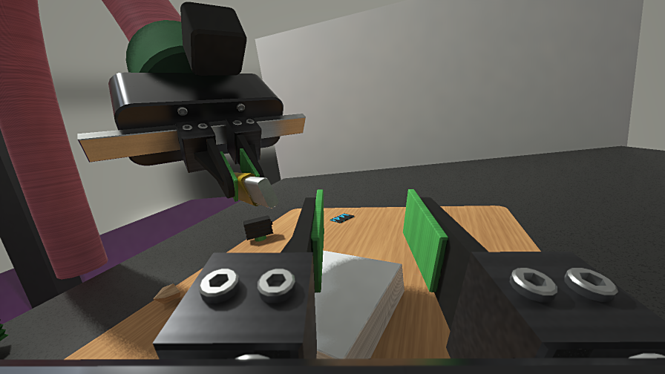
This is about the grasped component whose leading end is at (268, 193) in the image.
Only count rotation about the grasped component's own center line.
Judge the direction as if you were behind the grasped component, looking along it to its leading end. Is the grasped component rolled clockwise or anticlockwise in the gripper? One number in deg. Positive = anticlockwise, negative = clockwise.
-14
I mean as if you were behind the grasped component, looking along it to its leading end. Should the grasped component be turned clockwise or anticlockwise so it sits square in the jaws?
anticlockwise
